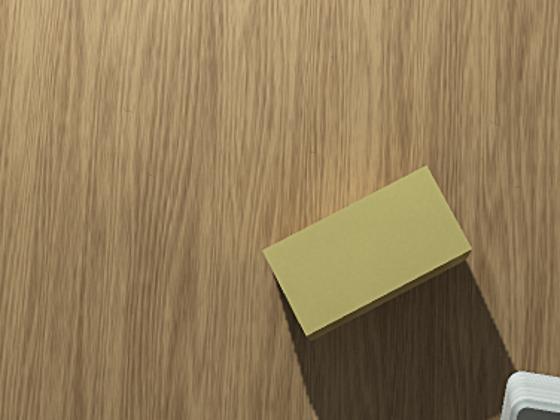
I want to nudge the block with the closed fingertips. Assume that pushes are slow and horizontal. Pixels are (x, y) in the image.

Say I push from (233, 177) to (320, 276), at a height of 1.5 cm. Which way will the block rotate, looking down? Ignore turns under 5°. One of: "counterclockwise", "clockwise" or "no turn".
counterclockwise
